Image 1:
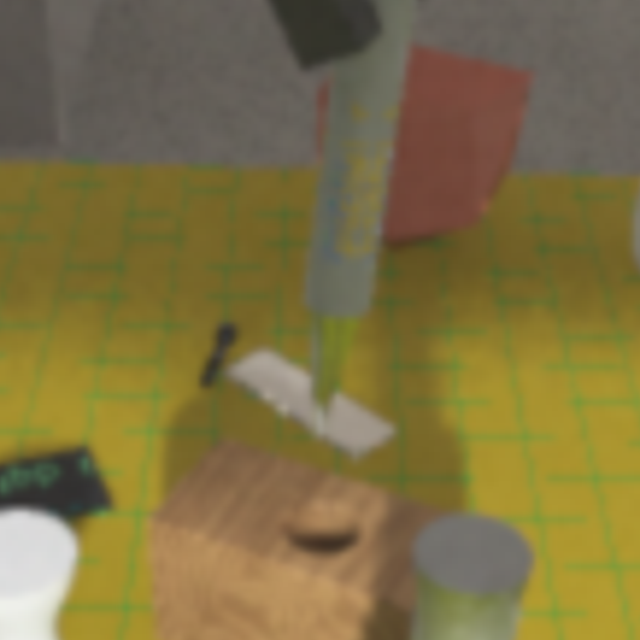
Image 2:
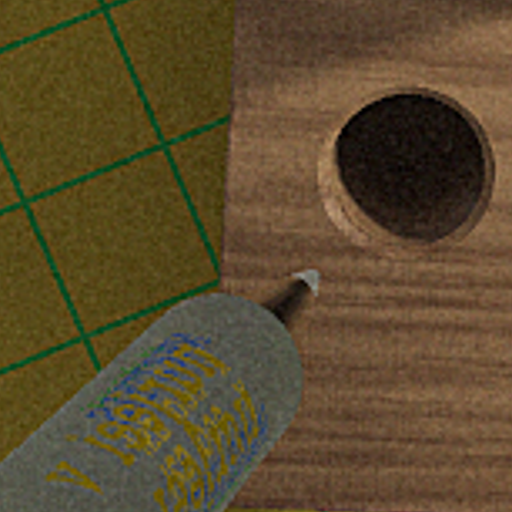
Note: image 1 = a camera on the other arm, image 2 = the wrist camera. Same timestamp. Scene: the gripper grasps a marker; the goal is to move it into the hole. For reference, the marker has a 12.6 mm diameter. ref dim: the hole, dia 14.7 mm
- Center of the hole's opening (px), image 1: (323, 527)
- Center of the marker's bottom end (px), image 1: (317, 435)
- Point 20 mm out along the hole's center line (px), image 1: (325, 451)
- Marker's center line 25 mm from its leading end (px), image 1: (333, 325)
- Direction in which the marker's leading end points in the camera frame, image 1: [-0.13, 0.84, 0.53]
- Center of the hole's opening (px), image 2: (406, 173)
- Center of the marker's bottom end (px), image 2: (312, 276)
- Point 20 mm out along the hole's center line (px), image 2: (393, 232)
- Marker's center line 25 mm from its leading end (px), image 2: (237, 358)
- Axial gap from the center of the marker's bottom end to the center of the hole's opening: 17.2 mm
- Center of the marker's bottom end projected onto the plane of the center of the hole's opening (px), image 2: (330, 222)
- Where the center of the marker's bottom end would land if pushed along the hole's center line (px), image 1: (316, 500)

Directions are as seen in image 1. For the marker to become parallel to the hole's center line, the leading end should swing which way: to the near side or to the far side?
Far side

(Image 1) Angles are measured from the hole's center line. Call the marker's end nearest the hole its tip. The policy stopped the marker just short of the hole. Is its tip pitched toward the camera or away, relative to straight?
Its tip is pitched toward the camera.

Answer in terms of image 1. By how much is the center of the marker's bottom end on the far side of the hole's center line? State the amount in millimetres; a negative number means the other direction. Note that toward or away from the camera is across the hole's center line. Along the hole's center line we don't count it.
8.3

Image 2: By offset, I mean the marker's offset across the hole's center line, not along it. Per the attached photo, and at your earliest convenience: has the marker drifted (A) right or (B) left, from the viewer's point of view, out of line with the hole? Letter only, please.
B

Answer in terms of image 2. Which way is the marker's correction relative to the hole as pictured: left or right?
Right
